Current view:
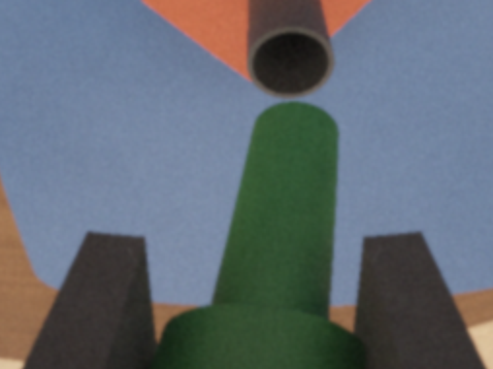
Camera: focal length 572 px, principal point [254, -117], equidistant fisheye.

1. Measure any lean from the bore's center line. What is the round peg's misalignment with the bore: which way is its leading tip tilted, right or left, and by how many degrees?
Right, 8.2 degrees
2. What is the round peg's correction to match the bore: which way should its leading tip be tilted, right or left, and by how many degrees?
Left, 8.2 degrees
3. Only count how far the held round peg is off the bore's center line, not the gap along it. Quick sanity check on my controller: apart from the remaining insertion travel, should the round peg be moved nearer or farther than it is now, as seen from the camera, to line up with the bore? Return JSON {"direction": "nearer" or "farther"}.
{"direction": "nearer"}
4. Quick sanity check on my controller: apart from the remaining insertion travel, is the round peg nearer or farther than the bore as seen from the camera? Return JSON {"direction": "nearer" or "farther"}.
{"direction": "farther"}
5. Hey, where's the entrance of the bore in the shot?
[290, 64]
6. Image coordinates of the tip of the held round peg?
[296, 128]
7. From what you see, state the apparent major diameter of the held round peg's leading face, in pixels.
69 px
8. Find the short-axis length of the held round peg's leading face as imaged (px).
50 px
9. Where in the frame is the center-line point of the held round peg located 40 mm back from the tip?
[270, 306]
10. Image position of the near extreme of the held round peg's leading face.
[294, 102]
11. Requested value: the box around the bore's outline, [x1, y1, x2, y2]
[252, 32, 328, 94]
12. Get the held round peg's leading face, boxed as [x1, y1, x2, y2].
[262, 102, 330, 153]
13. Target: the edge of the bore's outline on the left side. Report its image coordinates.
[252, 68]
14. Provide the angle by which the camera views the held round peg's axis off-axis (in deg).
41.3°
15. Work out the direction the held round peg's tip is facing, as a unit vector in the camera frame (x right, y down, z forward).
[0.14, -0.29, 0.95]
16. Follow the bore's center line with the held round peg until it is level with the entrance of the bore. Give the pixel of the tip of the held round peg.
[290, 69]
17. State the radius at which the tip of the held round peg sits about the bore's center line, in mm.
1 mm
